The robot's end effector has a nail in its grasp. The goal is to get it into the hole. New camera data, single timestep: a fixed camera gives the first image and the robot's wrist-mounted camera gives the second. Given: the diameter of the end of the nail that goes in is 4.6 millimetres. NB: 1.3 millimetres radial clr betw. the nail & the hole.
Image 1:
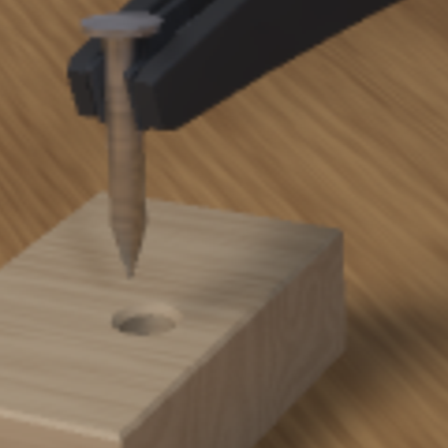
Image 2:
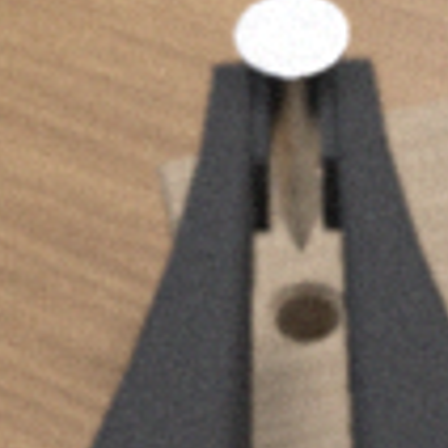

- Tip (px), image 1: (130, 277)
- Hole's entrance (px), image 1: (146, 319)
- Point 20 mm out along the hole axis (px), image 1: (138, 174)
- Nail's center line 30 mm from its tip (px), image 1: (122, 43)
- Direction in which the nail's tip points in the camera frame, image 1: [0.04, 0.96, 0.29]
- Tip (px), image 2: (300, 250)
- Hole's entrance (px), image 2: (306, 312)
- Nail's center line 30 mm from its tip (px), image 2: (292, 54)
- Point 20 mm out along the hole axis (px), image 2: (289, 179)
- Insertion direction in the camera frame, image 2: [0.15, 0.74, 0.65]
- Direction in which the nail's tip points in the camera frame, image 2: [0.09, 0.68, 0.73]
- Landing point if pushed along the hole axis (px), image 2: (306, 294)
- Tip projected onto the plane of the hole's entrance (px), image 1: (133, 326)
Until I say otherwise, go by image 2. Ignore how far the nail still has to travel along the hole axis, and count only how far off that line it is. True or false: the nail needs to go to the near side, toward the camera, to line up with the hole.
True
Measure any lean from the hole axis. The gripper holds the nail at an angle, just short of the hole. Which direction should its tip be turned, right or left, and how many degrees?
Right, 3.0 degrees
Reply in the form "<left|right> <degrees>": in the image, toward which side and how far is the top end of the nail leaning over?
right 3.0
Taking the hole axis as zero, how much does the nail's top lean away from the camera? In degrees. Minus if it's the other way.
-6.2
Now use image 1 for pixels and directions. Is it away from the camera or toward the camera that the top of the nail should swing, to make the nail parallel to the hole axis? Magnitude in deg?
Toward, 6.8°
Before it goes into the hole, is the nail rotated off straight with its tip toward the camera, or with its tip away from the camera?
It's rotated with its tip toward the camera.
